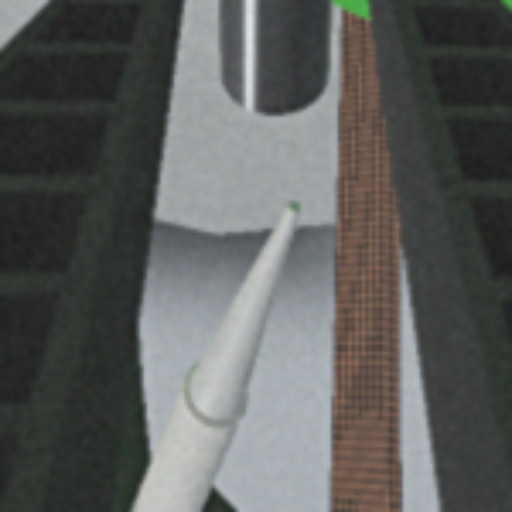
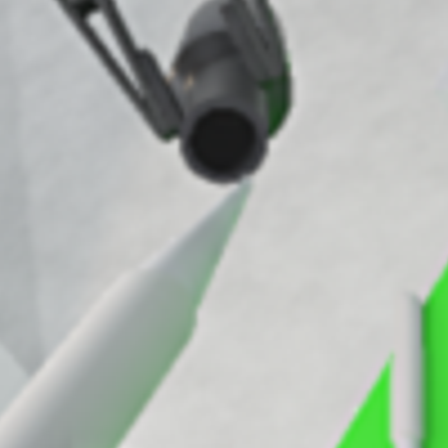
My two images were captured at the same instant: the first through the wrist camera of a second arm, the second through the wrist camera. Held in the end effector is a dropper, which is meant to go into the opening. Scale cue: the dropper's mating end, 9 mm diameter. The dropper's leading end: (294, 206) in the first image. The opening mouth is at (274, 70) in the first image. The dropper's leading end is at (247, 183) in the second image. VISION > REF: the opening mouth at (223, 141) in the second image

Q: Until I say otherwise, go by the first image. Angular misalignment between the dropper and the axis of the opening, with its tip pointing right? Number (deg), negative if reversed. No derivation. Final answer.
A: 15

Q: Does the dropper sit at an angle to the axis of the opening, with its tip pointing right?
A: Yes

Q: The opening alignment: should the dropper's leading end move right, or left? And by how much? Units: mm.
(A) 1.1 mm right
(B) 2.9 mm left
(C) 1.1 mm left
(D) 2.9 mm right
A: B

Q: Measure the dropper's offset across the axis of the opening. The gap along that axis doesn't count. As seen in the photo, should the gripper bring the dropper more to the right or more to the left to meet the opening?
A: It should bring it more to the left.

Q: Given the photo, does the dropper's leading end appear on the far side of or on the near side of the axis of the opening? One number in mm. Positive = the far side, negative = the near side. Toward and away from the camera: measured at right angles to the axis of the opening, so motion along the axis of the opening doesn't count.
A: 2.4

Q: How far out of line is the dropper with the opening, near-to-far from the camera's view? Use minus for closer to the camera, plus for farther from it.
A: +2.4 mm

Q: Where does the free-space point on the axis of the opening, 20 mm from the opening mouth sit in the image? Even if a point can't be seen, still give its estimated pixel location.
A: (273, 176)

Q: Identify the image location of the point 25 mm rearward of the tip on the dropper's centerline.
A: (249, 312)

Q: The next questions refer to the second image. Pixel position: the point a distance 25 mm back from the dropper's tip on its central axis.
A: (199, 247)

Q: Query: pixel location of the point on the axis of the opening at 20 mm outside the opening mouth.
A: (221, 165)

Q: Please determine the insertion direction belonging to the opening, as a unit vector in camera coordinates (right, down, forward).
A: [0.16, -0.18, 0.97]

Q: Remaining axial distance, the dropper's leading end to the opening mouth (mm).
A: 29.3 mm

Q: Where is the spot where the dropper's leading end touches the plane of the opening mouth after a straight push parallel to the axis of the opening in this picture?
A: (248, 145)

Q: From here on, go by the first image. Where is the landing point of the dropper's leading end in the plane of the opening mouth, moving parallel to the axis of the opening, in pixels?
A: (298, 56)
